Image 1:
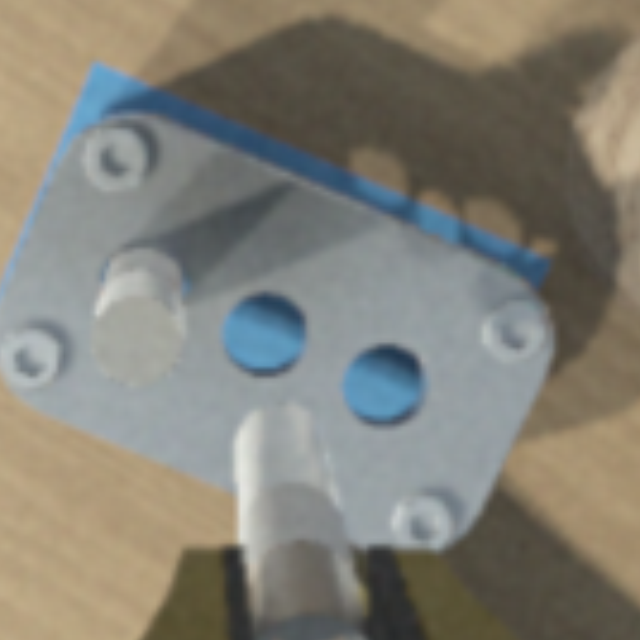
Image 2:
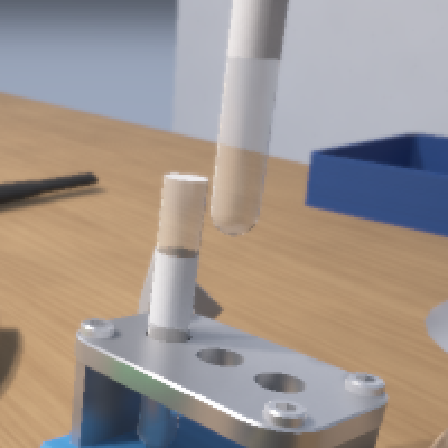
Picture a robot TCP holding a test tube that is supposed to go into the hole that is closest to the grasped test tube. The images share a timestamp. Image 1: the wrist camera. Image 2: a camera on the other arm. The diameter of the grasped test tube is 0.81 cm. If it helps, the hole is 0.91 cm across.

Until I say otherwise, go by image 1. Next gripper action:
Move the test tube 4.8 mm toward the top of the picture. Then guide it straight in.

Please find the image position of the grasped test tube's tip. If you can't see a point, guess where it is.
(279, 435)

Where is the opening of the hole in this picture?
(265, 335)

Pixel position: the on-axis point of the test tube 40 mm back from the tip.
(299, 588)

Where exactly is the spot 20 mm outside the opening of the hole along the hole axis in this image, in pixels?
(274, 376)

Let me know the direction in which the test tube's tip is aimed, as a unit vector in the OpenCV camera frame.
[0.01, -0.23, 0.97]

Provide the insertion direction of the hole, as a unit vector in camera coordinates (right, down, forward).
[0.00, -0.20, 0.98]

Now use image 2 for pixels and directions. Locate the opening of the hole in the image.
(220, 357)

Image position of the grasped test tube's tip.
(232, 234)

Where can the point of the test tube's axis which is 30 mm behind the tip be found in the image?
(255, 42)

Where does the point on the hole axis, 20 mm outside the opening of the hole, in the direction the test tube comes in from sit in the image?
(236, 251)

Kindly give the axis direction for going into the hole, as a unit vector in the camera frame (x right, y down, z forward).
[-0.08, 0.92, 0.38]

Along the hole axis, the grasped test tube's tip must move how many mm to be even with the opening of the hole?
23.7 mm

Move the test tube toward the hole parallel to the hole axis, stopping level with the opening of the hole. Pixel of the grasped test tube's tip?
(214, 365)

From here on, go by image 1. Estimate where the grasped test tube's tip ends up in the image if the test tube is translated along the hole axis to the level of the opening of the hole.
(268, 380)

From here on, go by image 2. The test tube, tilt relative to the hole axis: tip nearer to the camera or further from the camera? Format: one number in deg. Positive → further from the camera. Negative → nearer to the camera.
+1.2
